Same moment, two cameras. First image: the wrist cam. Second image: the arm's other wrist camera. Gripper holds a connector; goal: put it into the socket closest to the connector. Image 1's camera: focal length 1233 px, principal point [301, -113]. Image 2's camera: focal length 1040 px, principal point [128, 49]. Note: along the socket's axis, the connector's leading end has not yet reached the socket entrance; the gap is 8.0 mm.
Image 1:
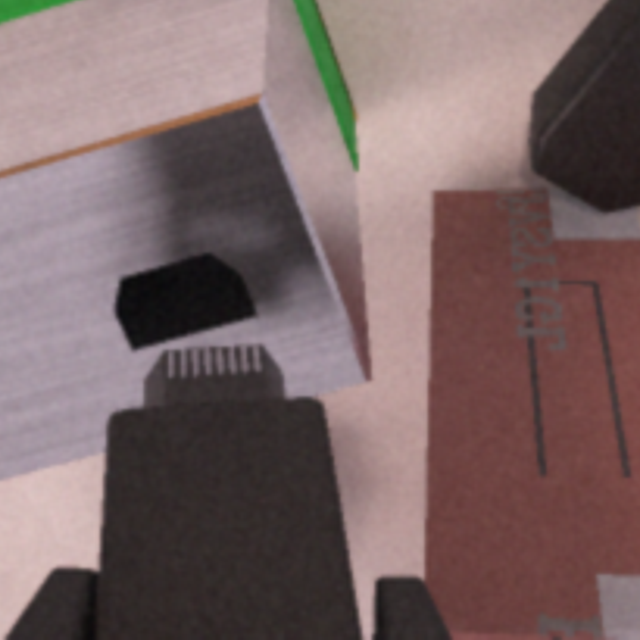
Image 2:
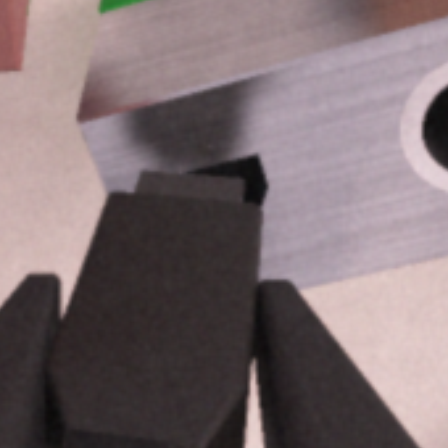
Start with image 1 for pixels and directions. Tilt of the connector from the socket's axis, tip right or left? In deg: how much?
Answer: 6° left

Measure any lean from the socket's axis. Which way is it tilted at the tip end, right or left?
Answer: left

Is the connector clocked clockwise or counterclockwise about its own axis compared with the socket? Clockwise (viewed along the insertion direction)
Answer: Clockwise

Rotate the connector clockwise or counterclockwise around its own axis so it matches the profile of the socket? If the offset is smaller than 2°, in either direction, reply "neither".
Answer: Counterclockwise

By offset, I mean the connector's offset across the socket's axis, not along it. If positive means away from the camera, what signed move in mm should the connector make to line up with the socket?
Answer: -3 mm

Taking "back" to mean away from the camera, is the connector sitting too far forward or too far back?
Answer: too far back

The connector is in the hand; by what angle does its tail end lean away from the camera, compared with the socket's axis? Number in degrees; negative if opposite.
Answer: 0
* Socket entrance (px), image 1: [180, 299]
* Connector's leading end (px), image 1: [213, 380]
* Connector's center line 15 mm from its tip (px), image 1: [219, 504]
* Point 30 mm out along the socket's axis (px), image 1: [146, 540]
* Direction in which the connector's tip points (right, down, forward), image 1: [-0.10, -0.34, 0.94]
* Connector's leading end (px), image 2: [191, 201]
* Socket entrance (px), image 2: [219, 192]
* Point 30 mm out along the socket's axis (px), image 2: [223, 328]
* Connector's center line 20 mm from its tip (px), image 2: [172, 289]
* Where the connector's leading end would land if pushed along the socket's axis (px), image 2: [191, 171]
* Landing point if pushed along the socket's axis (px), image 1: [218, 326]
